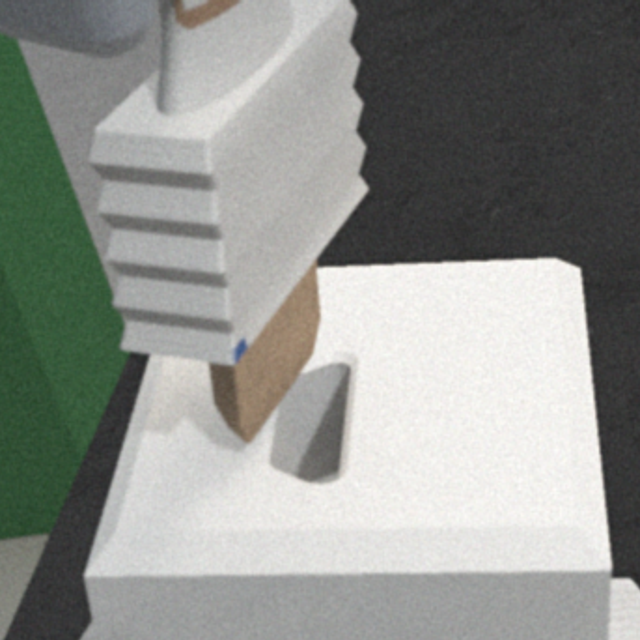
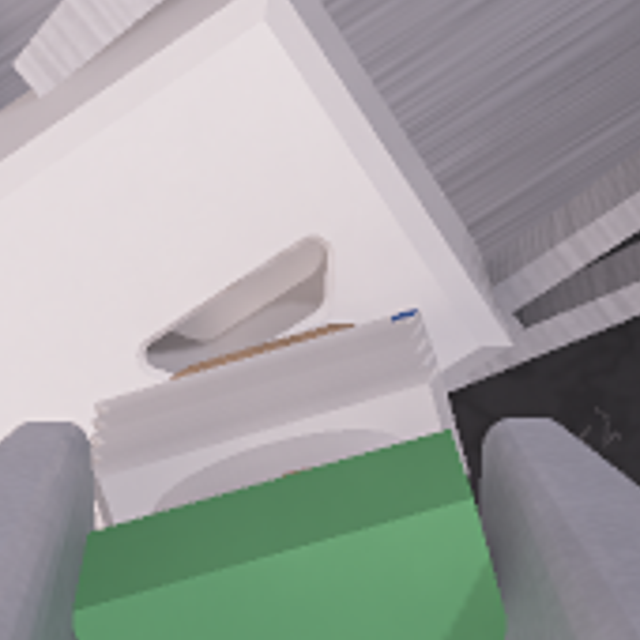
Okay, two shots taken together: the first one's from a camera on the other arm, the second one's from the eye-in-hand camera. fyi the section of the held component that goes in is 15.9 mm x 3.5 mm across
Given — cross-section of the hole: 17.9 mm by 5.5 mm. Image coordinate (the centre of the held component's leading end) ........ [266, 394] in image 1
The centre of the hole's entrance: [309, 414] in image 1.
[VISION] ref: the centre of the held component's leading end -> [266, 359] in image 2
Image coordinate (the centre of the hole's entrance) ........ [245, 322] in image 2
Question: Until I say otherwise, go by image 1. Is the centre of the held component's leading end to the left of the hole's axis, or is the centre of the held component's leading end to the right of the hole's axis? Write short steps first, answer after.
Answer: Tip at [266, 394], hole at [309, 414]
Gap along the axis ≈ 1.9 mm
Pushed straight in, it lands at [268, 415]
Its miss has a component of 40.7 px to the left
Scale that way ≈ 12.86 px/mm
Offset = 40.7 / 12.86 = 3.2 mm
=> left
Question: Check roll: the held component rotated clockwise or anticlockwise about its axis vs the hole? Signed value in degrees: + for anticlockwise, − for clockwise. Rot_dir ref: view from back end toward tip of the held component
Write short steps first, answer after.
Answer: Across its tip, its midline runs from [249, 392] to [283, 397]
Matched to the hole, that would run from [248, 395] to [285, 394]
So it's rolled about 17° clockwise
=> -17
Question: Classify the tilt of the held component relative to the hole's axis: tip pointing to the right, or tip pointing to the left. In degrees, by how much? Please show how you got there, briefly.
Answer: Tip at [266, 394]
20 mm back along its center line: [239, 154]
If it were straight, that would be at [240, 151]
The difference has a component of 2.0 px to the left
At about 14.25 px/mm, that's 2.0 / 14.25 = 0.1 mm
Its back end leans asin(0.1 / 20) = 0° that way
=> 0°
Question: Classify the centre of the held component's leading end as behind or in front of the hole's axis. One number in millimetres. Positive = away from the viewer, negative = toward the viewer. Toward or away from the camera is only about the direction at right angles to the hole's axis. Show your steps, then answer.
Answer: Image 1: tip at [266, 394], hole at [309, 414]
Image 2: tip at [266, 359], hole at [245, 322]
Let g be the gap along the axis, d the offset away from image 1's camera, and s the offset to the right in image 1
s ≈ -3.2 mm
In image 1 it looks 1.8 mm out along the axis: 0.85 g + 0.53 d + 0.01 s = 1.8
In image 2 it looks 1.9 mm across the axis (right is positive): -0.73 d - 0.68 s = 1.9
Solving: g = 1.9 mm, d = 0.4 mm
=> 0.4
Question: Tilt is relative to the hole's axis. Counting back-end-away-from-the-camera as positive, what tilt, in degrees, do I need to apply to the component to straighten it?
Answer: 2 degrees
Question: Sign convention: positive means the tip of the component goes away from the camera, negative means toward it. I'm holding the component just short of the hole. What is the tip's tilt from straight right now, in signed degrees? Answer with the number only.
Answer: 2
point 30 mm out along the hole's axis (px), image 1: [275, 34]
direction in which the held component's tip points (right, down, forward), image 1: [0.11, 0.78, 0.61]
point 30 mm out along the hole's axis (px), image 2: [242, 458]
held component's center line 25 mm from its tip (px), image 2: [277, 471]
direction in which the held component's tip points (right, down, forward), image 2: [-0.03, -0.41, 0.91]
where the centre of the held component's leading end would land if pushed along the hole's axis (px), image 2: [266, 352]
